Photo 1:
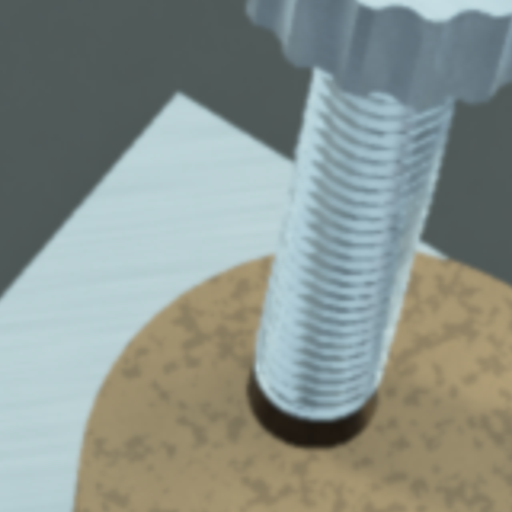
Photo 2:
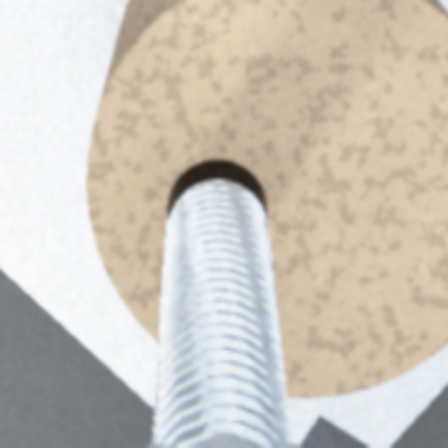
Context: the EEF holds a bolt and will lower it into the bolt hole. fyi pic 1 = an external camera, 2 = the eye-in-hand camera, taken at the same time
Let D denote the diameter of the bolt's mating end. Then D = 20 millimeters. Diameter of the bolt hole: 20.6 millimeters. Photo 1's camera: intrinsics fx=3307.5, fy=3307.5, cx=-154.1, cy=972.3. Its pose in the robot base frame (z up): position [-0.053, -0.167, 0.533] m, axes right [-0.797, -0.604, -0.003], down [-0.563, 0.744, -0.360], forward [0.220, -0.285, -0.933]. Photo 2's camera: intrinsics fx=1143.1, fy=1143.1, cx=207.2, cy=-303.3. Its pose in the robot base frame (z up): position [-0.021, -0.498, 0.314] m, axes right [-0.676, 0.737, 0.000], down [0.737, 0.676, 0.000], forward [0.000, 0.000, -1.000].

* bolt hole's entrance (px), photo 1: (312, 392)
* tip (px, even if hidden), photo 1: (316, 367)
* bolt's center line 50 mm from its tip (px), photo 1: (362, 178)
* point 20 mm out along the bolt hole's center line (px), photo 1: (329, 323)
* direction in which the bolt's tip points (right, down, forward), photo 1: [0.00, 0.36, 0.93]
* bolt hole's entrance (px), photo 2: (217, 209)
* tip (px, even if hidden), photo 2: (217, 227)
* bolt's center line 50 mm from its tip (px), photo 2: (220, 380)
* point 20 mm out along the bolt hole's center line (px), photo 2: (218, 257)
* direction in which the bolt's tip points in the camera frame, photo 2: [0.00, 0.00, 1.00]
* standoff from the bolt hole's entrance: 7.5 mm
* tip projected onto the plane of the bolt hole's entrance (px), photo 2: (217, 210)
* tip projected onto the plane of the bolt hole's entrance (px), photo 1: (310, 393)

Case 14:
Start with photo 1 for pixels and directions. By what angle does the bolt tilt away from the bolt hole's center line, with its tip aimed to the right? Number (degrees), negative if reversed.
0.1

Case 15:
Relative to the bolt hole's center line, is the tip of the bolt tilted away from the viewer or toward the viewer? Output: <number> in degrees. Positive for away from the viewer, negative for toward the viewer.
0.0

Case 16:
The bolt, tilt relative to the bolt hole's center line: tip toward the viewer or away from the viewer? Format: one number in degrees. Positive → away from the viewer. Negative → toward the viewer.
0.0
